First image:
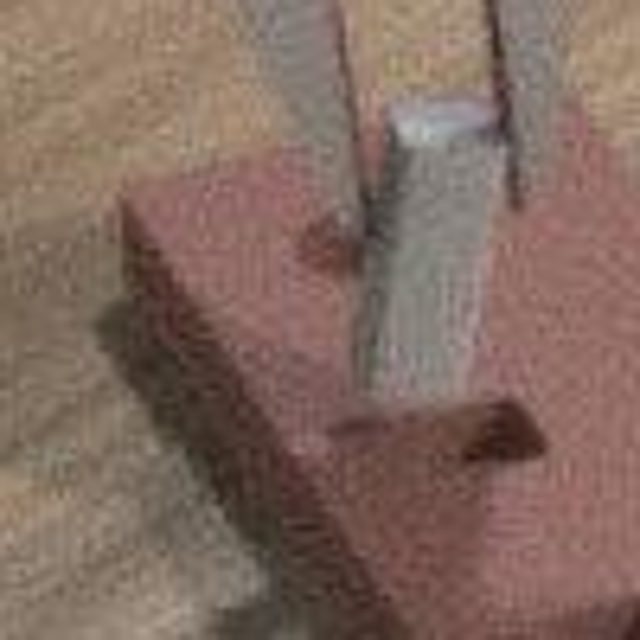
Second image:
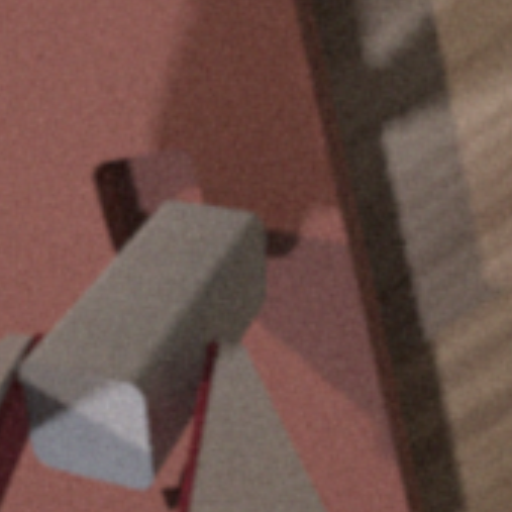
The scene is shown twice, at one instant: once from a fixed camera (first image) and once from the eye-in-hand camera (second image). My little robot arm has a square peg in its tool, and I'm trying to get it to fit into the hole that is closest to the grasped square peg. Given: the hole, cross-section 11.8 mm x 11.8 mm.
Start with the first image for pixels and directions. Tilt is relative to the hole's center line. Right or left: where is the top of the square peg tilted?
right
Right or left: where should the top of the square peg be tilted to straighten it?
left
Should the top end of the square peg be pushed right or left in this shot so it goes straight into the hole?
Left.
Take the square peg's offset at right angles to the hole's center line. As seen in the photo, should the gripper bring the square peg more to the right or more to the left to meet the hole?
It should bring it more to the right.
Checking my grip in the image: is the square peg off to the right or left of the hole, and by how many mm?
Left, 9 mm
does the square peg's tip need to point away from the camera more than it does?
yes
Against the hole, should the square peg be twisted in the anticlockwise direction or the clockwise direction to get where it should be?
anticlockwise
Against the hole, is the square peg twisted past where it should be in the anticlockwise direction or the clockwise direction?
clockwise
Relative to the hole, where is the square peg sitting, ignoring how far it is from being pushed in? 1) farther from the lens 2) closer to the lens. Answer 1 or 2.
1
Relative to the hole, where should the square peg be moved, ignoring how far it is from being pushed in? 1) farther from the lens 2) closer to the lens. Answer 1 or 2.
2
